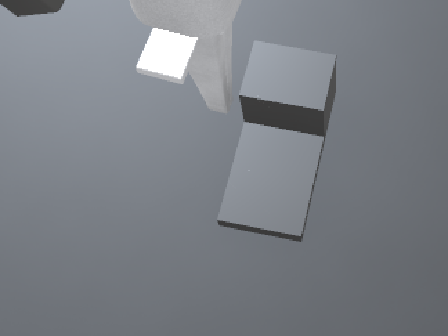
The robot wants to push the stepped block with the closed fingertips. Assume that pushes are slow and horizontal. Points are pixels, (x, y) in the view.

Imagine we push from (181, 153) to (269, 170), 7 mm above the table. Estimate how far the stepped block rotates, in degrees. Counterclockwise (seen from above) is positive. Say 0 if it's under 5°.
28
